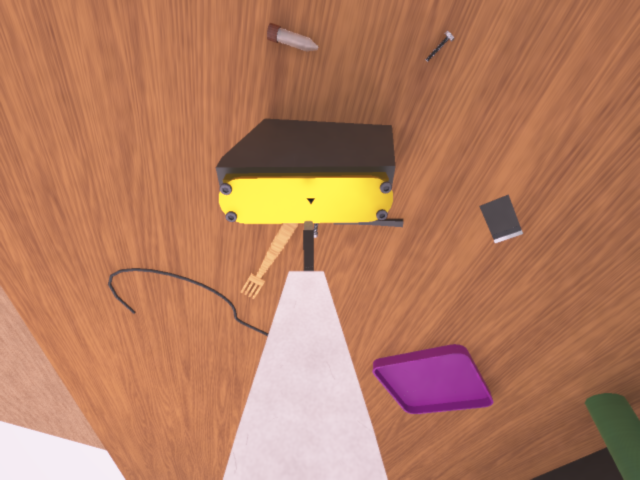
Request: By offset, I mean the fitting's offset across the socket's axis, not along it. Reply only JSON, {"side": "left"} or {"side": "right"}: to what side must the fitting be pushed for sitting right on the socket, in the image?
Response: {"side": "right"}
